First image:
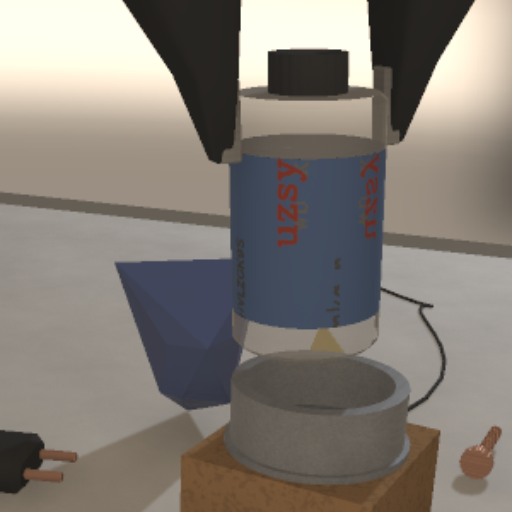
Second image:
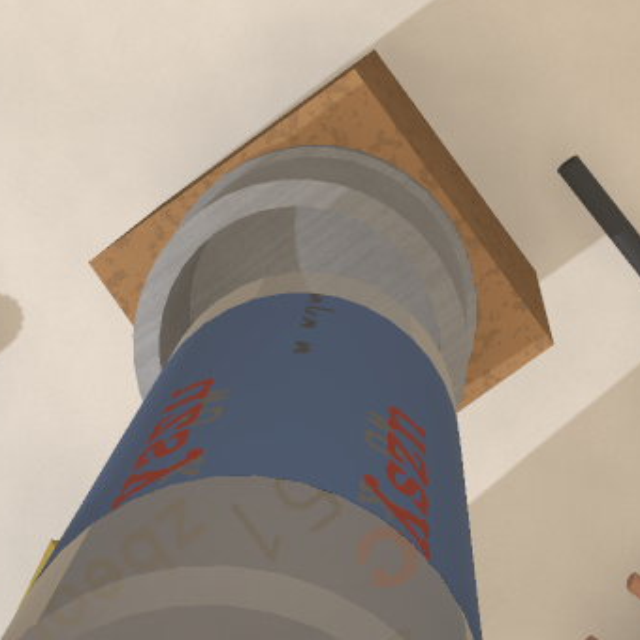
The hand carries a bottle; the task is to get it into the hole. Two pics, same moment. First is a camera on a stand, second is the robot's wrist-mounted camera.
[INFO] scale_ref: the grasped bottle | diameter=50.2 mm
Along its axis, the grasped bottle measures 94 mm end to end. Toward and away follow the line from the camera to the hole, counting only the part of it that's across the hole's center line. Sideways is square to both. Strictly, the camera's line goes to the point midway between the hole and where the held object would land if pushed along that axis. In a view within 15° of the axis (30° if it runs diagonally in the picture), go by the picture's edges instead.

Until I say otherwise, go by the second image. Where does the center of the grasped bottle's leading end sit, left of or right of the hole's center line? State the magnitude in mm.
5.7 mm right
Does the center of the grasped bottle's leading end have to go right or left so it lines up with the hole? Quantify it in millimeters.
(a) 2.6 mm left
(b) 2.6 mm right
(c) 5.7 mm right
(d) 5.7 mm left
d
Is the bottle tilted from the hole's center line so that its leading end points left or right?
left
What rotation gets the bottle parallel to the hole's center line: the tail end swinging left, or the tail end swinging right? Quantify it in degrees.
3° left
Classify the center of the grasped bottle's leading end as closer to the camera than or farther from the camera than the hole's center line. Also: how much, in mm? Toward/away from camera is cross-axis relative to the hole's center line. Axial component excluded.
4.1 mm farther
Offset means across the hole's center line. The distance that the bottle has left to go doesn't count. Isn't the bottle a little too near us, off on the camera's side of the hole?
No
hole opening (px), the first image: x=320, y=380
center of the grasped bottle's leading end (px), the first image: x=305, y=338
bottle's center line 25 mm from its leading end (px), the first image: x=306, y=268
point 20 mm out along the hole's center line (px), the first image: x=324, y=325
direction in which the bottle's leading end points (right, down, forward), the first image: [0.00, 0.92, 0.40]
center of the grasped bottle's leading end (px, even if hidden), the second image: x=307, y=416
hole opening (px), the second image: x=298, y=348
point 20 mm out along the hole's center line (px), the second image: x=278, y=397
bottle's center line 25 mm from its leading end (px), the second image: x=289, y=499
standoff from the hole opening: 13.9 mm
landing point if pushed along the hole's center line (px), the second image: x=319, y=380
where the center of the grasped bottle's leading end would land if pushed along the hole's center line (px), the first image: x=302, y=375
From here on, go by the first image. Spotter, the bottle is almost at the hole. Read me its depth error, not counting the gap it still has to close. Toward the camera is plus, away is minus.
-3.0 mm
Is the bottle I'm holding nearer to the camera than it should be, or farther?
It's farther than it should be.
